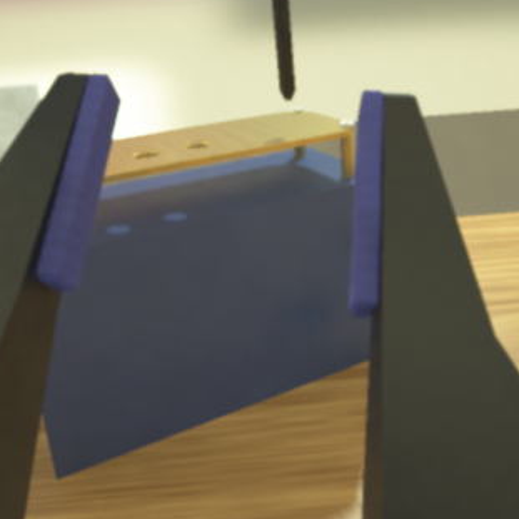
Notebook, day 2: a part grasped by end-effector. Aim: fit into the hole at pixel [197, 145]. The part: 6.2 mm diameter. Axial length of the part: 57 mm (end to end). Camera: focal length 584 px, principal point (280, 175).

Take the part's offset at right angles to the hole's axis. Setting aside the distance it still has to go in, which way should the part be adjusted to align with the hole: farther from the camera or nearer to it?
Nearer

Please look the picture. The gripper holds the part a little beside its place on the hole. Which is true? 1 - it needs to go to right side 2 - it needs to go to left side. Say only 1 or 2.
2

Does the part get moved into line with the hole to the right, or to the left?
left

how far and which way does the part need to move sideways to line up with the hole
34.3 mm left
